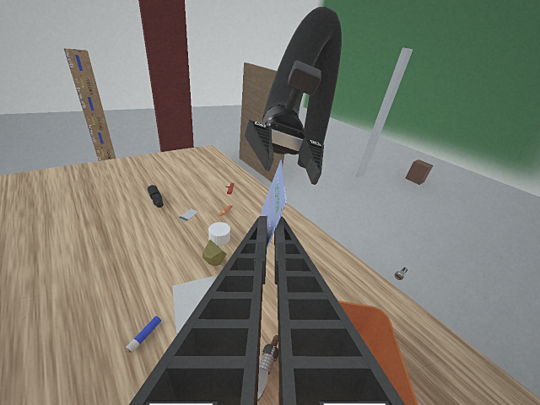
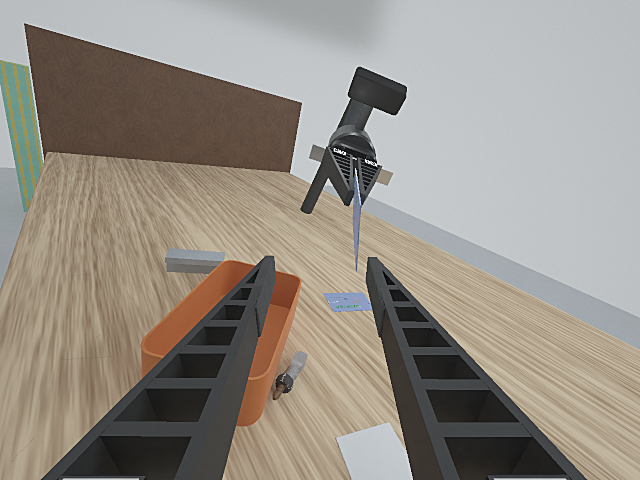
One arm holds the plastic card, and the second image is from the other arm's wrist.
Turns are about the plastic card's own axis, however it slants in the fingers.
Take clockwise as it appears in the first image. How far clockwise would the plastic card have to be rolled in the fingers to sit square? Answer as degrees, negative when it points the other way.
-19

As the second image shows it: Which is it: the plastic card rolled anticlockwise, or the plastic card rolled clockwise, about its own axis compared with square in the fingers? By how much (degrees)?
19 deg anticlockwise
